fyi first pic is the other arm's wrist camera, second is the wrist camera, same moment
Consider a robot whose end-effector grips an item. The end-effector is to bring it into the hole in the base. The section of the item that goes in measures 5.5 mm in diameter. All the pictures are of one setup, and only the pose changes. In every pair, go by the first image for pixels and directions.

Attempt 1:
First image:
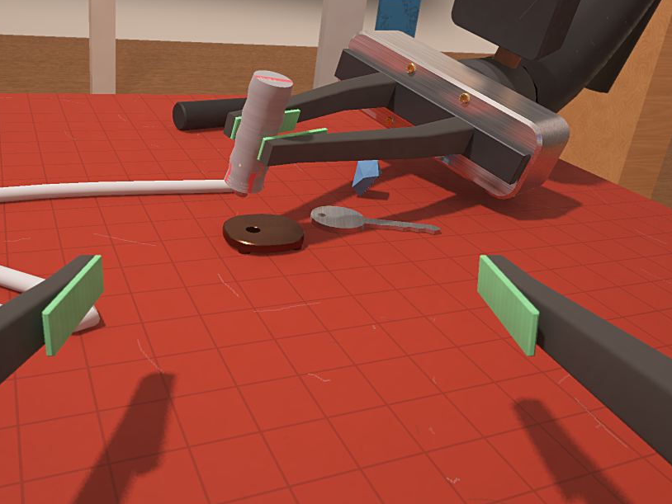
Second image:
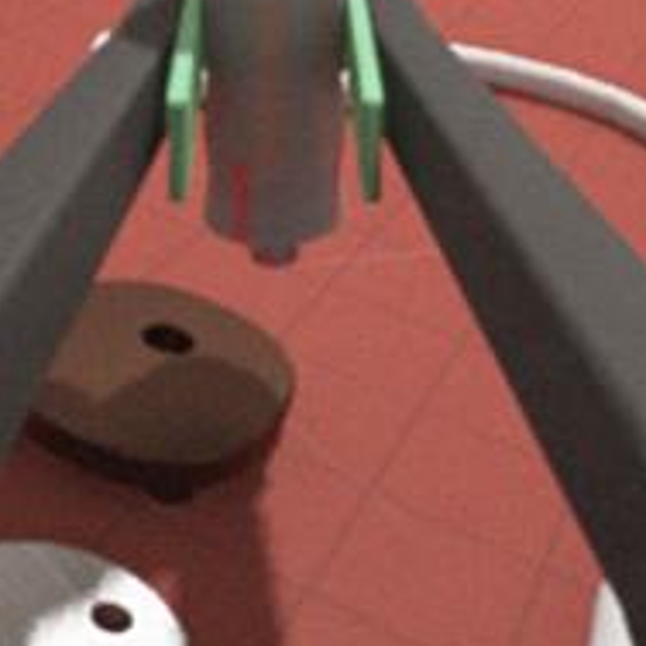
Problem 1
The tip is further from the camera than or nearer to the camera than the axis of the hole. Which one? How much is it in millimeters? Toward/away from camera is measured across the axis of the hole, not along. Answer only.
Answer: 6.6 mm further
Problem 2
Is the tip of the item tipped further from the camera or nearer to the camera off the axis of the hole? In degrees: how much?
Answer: 9° further

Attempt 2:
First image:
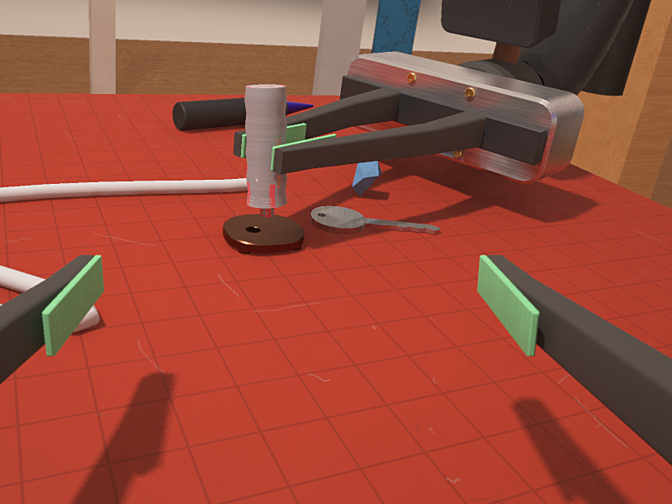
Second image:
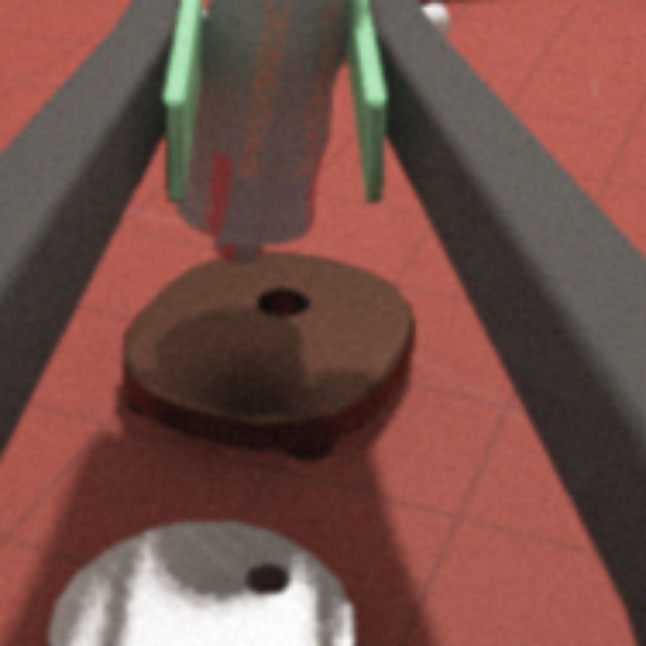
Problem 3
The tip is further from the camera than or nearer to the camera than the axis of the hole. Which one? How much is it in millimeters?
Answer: 1.8 mm nearer
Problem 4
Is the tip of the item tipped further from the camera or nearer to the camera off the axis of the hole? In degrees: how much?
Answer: 7° nearer

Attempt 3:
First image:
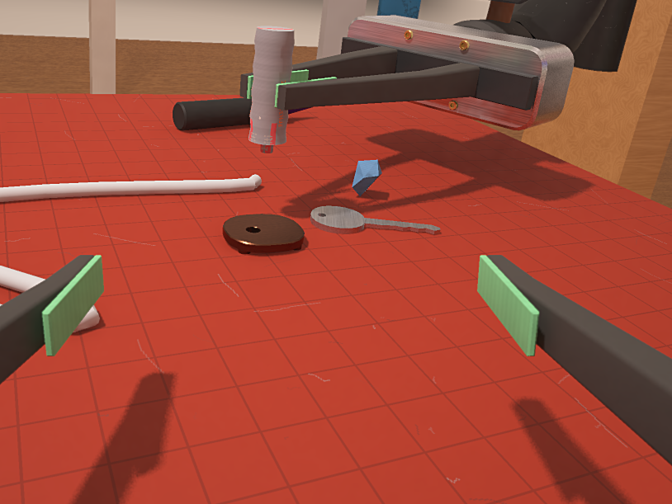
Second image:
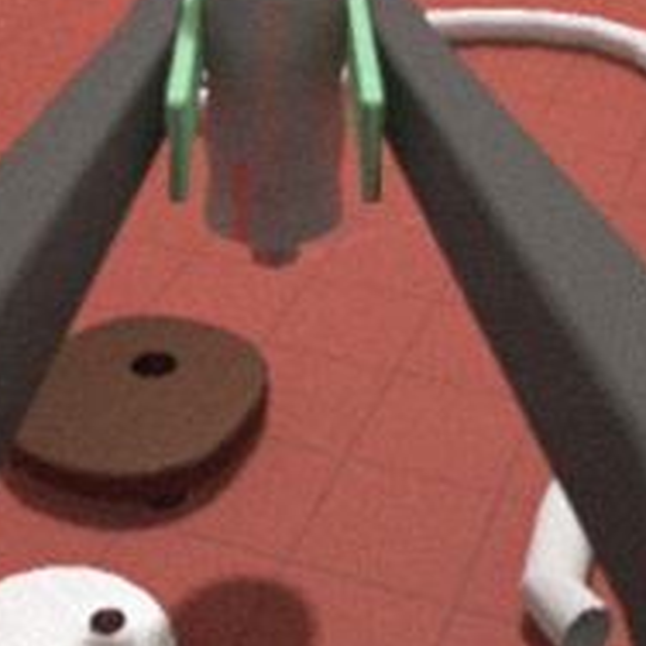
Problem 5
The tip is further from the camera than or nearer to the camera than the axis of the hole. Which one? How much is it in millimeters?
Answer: 24.5 mm further
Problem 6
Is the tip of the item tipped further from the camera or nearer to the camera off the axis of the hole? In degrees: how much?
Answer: 0°

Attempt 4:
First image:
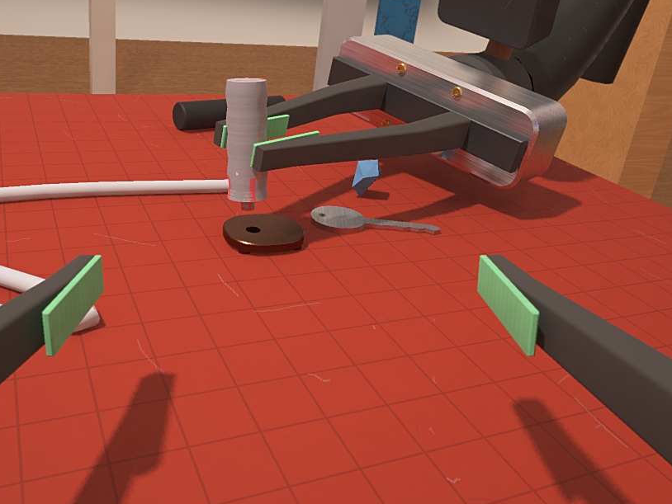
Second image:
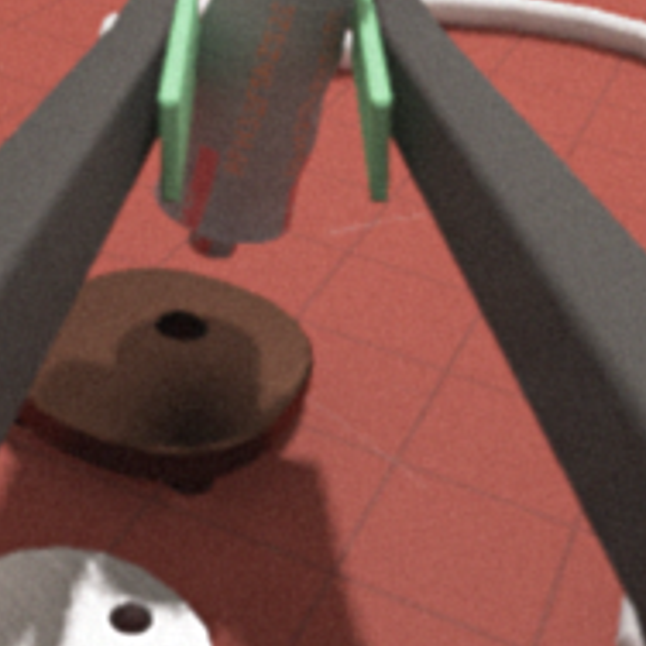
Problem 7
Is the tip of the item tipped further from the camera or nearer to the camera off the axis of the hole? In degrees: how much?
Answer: 6° nearer
